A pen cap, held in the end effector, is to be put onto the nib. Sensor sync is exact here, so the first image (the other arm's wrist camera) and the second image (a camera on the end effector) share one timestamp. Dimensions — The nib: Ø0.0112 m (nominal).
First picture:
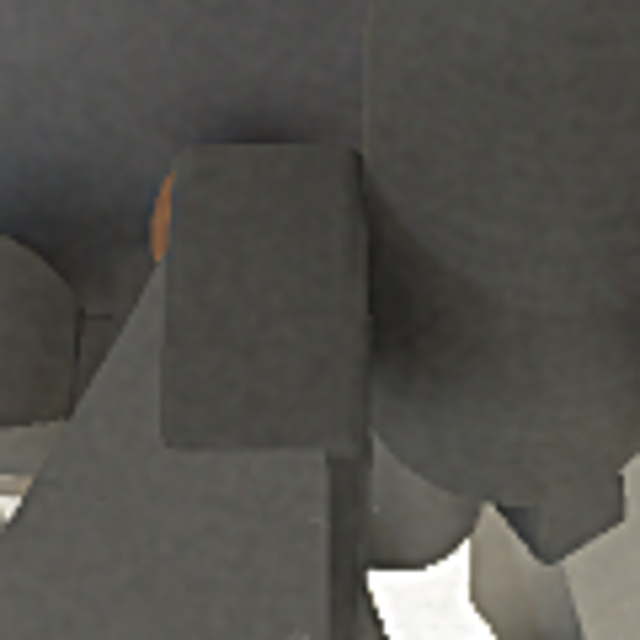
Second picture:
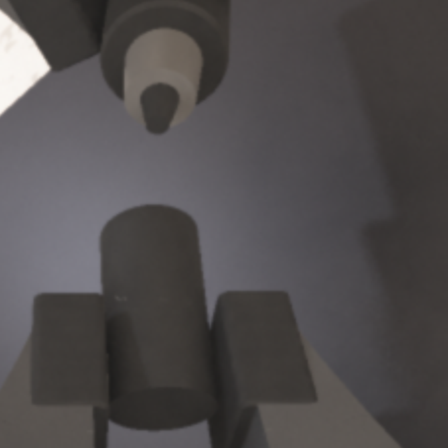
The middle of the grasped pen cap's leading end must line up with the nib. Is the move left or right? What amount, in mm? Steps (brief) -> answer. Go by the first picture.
Leading end at [370, 336], nib at [490, 470]
Gap along the axis ≈ 5.9 mm
Pushed straight on, it lands at [372, 291]
Its miss has a component of 135.7 px left
Scale that way ≈ 14.42 px/mm
Offset = 135.7 / 14.42 = 9.4 mm
Answer: 9.4 mm right
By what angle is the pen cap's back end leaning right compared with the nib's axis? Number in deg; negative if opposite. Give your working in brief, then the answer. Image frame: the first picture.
Leading end at [370, 336]
20 mm back along its center line: [390, 449]
If it were straight, that would be at [364, 464]
The difference has a component of 24.0 px right
At about 11.82 px/mm, that's 24.0 / 11.82 = 2.0 mm
Its back end leans asin(2.0 / 20) = 6° that way, so its leading end points left
Answer: 6
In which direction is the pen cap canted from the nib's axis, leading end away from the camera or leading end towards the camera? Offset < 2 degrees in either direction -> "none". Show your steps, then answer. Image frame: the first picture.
Leading end at [370, 336]
20 mm back along its center line: [390, 449]
If it were straight, that would be at [364, 464]
The difference has a component of 16.9 px away from the camera
At about 10.37 px/mm, that's 16.9 / 10.37 = 1.6 mm
Its back end leans asin(1.6 / 20) = 5° that way, so its leading end points towards the camera
Answer: towards
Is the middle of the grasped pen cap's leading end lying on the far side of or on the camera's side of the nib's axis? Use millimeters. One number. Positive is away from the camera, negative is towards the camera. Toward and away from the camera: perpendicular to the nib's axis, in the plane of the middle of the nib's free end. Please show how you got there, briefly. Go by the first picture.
The first picture: leading end at [370, 336], nib at [490, 470]
The second picture: leading end at [148, 236], nib at [157, 125]
Let g be the gap along the axis, d the offset away from the first picture's camera, and s the offset to the right in the first picture
s ≈ -9.4 mm
In the first picture it looks -8.3 mm out along the axis: 0.48 g - 0.87 d - 0.07 s = -8.3
In the second picture it looks 16.2 mm out along the axis: 0.67 g + 0.6 d - 0.43 s = 16.2
Solving: g = 6.0 mm, d = 13.6 mm
Answer: 13.6
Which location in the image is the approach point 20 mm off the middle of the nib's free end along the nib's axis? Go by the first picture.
[468, 593]
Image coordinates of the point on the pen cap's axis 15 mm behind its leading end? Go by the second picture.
[154, 318]
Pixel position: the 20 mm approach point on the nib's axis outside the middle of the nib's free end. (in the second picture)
[146, 241]
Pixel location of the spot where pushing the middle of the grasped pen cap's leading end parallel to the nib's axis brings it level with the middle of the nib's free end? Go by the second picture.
[151, 206]
